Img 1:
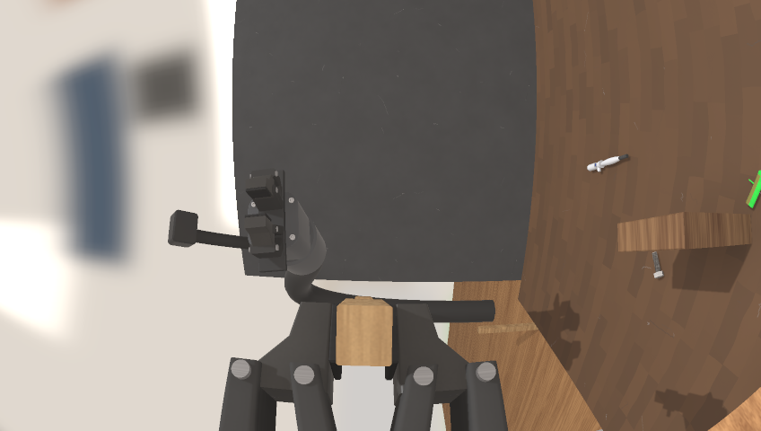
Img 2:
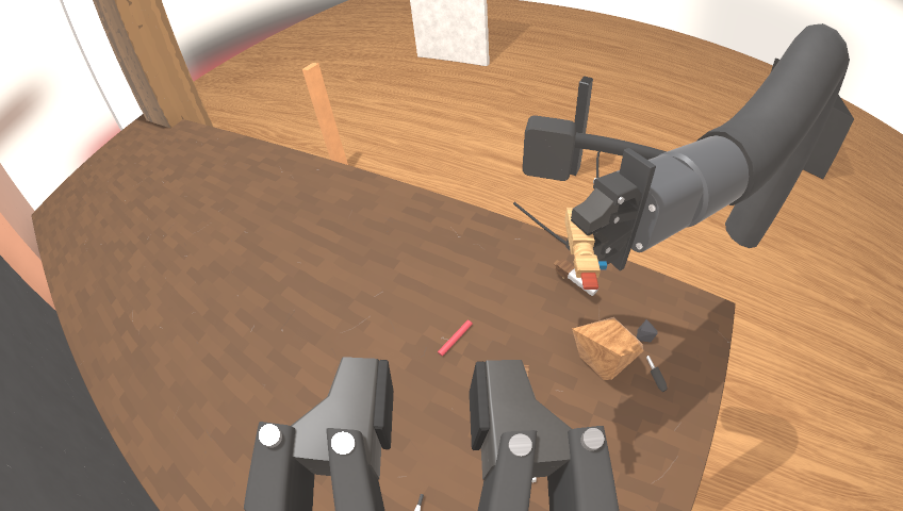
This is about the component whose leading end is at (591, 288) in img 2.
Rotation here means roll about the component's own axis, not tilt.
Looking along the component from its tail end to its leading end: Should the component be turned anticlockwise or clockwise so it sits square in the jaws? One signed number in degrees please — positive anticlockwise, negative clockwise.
1
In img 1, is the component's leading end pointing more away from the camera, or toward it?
Away
